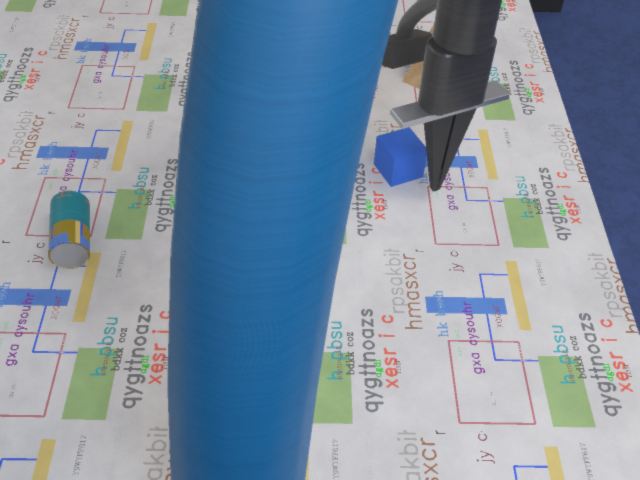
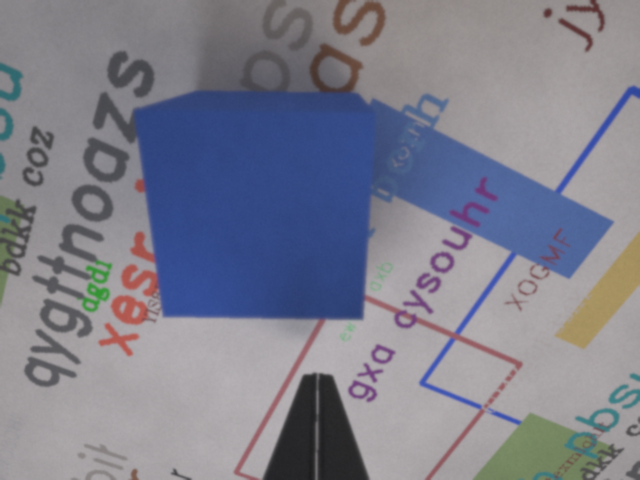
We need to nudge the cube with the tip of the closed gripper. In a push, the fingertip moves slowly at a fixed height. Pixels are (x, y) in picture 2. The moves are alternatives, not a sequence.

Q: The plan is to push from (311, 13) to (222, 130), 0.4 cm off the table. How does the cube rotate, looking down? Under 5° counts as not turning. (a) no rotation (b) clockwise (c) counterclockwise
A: c

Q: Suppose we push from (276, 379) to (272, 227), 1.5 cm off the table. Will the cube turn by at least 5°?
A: No.

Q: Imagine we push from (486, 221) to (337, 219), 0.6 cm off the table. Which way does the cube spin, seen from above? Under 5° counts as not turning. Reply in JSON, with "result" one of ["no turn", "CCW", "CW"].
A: {"result": "CW"}

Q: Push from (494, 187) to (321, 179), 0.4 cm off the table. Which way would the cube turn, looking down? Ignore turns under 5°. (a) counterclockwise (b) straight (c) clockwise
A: b

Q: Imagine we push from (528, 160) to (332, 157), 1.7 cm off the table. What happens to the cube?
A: It slides, and turns counterclockwise by about 5° (seen from above).

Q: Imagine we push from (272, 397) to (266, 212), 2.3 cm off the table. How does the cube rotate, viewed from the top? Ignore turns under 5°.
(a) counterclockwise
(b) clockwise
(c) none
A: c

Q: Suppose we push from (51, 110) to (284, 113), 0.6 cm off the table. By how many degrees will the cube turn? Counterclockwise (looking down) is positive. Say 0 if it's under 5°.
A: -44

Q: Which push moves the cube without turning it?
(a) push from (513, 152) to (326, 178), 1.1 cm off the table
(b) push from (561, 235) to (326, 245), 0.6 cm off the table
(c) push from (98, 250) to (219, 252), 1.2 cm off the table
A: (a)

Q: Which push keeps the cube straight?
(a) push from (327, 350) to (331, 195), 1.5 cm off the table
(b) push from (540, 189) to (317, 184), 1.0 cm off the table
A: (b)
